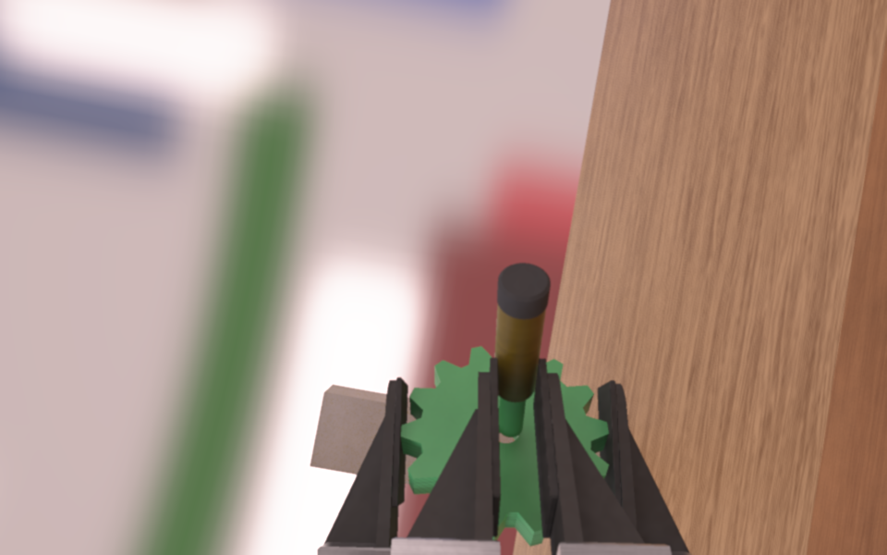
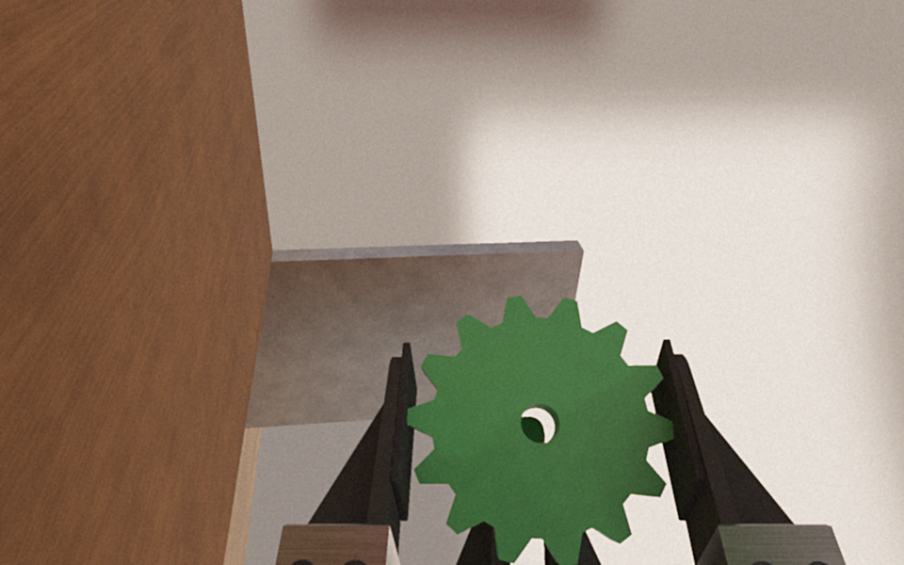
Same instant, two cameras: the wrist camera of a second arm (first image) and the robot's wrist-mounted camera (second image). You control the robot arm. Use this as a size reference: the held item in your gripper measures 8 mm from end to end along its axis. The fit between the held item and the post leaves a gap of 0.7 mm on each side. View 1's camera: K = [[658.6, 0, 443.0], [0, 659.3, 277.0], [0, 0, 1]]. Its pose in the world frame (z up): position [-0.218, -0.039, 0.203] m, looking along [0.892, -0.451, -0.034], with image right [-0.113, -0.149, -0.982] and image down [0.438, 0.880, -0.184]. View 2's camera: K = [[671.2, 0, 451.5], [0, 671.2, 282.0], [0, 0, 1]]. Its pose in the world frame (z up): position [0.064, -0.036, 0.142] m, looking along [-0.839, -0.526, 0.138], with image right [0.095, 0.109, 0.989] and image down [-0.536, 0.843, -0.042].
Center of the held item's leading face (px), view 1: x=505, y=429
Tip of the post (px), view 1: x=510, y=426
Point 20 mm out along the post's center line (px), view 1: x=506, y=465
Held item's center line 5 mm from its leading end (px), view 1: x=503, y=439
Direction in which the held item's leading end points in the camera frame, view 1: [0.01, -0.68, -0.74]
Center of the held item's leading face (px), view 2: x=536, y=426
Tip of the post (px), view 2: x=529, y=430
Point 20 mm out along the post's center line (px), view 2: x=536, y=422
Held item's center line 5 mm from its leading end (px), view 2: x=538, y=424
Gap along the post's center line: 2.5 mm
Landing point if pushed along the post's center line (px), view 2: x=535, y=427
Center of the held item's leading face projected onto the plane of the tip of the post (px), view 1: x=505, y=423

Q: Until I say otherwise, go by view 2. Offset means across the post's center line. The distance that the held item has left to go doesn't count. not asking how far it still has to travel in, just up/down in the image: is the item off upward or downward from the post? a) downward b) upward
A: b

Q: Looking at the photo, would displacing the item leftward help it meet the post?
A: Yes

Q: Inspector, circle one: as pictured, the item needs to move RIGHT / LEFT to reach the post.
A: Left

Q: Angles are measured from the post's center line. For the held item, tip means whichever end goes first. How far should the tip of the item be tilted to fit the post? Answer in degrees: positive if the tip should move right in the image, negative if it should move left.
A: +2°
